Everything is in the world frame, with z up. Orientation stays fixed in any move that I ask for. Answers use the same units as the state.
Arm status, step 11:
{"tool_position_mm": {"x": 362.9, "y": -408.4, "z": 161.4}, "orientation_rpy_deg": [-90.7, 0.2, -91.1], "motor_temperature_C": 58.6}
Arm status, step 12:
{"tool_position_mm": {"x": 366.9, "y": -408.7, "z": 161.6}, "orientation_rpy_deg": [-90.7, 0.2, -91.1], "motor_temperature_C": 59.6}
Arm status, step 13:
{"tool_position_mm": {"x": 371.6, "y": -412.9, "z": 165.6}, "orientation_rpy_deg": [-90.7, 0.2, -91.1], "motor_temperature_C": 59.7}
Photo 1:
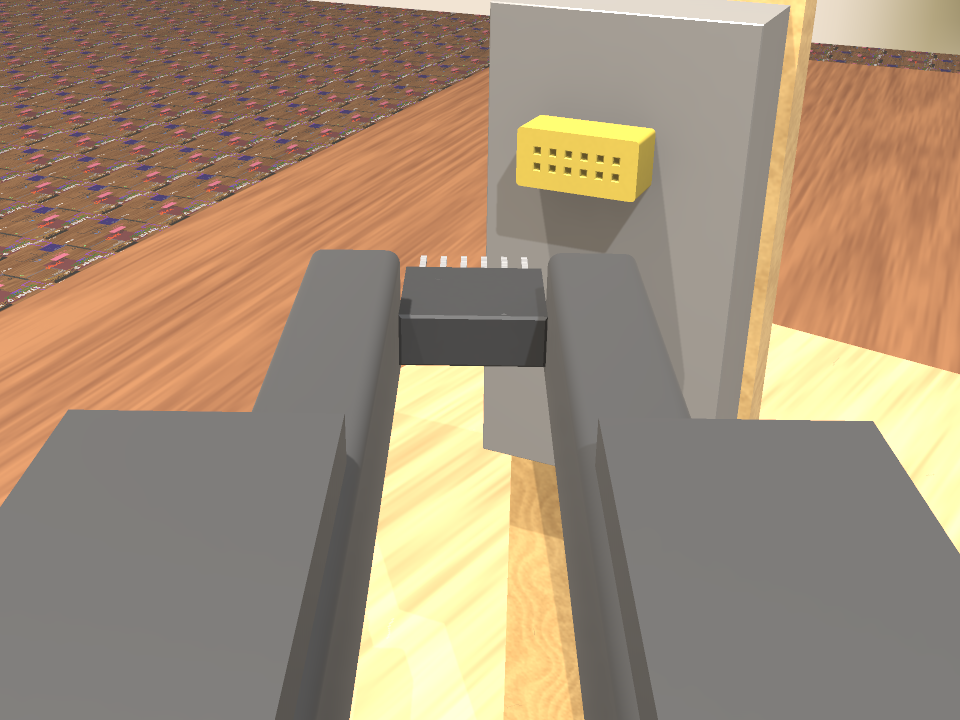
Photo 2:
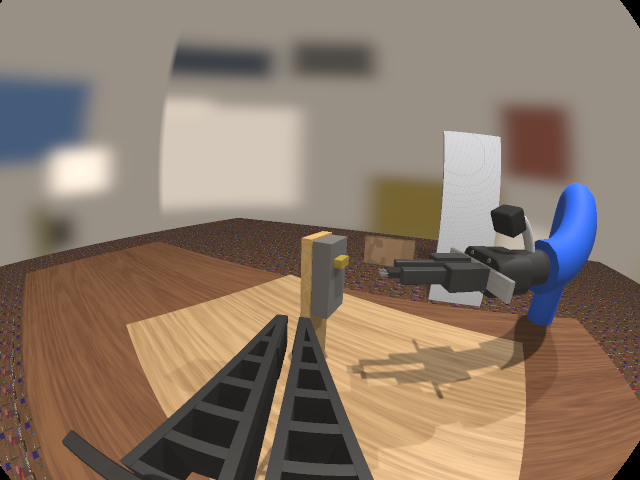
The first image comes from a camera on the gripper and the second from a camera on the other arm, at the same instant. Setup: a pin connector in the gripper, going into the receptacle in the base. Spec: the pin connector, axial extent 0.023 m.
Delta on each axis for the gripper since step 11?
{"x": 8.7, "y": -4.5, "z": 4.2}
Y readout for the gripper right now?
-412.9 mm
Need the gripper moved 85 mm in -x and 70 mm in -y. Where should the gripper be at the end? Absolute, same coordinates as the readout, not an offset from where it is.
{"x": 286.6, "y": -482.9, "z": 165.6}
